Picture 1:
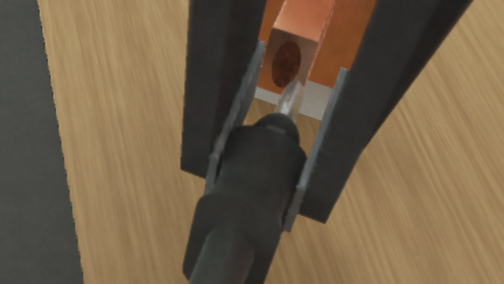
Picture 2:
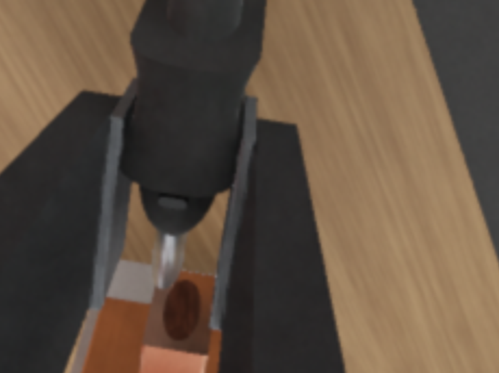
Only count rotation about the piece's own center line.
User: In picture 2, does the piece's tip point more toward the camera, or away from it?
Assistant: Away

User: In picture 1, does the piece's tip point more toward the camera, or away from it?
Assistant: Away
